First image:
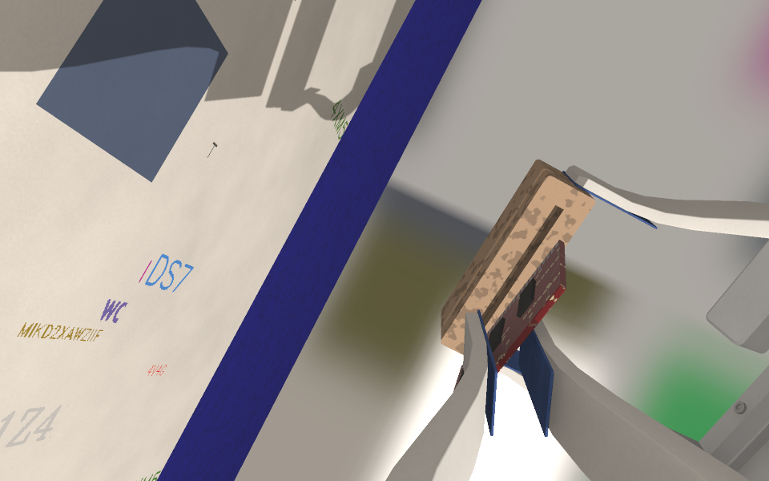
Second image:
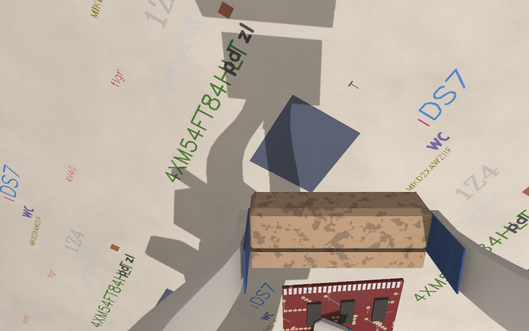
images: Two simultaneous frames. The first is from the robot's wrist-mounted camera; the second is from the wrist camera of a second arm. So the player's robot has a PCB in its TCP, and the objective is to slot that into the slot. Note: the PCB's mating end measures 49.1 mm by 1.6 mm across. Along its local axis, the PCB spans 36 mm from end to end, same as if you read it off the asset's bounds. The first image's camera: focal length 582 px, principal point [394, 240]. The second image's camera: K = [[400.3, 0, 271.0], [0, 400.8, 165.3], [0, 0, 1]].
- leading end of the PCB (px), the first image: [510, 307]
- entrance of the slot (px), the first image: [513, 276]
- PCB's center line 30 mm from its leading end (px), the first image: [500, 355]
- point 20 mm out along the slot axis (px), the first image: [522, 305]
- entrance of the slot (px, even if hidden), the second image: [334, 254]
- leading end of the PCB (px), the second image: [343, 282]
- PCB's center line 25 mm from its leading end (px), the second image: [339, 320]
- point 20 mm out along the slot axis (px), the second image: [331, 295]
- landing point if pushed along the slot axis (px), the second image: [345, 254]
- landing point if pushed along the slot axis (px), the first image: [505, 287]
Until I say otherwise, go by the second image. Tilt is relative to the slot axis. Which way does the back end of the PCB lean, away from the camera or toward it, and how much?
Away from the camera, 11 degrees.
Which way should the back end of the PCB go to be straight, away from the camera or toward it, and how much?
Toward the camera, 11 degrees.
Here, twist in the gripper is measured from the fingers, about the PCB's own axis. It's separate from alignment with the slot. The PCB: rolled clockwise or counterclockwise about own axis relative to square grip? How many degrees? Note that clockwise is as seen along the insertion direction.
clockwise, 31°
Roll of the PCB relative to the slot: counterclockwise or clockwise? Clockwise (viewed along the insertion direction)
clockwise
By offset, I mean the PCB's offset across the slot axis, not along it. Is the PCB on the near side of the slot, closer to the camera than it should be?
No
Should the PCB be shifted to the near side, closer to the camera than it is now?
Yes
